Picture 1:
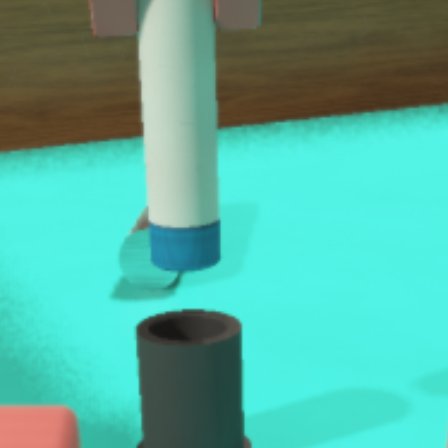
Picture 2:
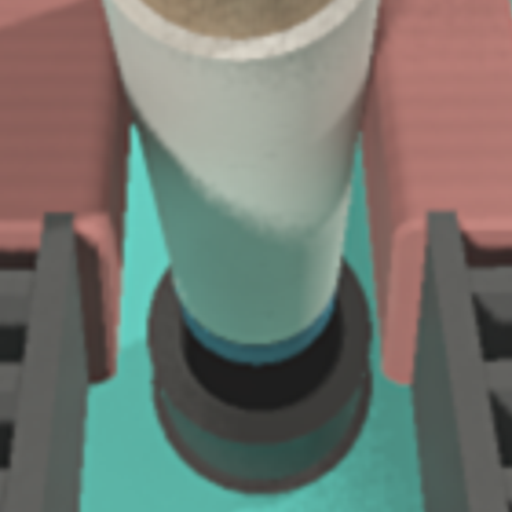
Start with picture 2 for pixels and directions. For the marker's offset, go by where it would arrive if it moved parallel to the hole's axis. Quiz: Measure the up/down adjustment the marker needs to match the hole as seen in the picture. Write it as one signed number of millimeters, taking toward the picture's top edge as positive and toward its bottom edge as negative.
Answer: -1.3 mm
